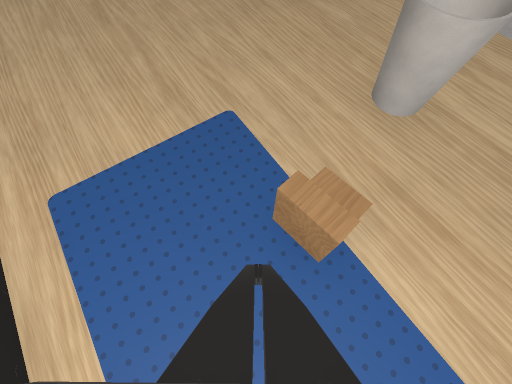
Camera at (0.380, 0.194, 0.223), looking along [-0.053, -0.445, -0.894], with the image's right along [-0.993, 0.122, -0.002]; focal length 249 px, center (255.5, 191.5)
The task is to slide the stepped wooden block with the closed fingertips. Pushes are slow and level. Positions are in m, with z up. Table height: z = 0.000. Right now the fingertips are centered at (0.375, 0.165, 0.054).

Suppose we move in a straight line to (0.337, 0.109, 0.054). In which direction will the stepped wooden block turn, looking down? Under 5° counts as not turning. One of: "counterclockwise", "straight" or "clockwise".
clockwise

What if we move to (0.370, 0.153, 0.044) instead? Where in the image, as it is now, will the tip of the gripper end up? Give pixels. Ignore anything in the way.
(263, 252)

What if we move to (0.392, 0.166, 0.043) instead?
(234, 275)

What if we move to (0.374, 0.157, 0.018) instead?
(258, 265)

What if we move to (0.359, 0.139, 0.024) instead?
(273, 239)

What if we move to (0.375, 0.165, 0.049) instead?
(258, 268)

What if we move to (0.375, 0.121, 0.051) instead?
(250, 207)

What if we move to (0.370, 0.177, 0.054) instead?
(268, 285)
